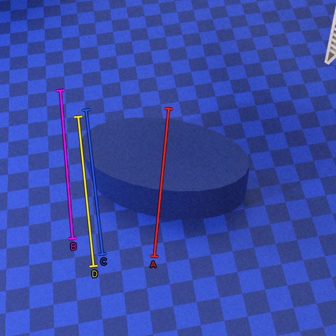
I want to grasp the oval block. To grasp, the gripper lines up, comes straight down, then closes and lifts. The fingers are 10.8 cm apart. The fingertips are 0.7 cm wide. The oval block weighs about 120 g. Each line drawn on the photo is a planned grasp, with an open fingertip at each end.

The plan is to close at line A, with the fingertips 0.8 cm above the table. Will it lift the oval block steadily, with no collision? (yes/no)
yes
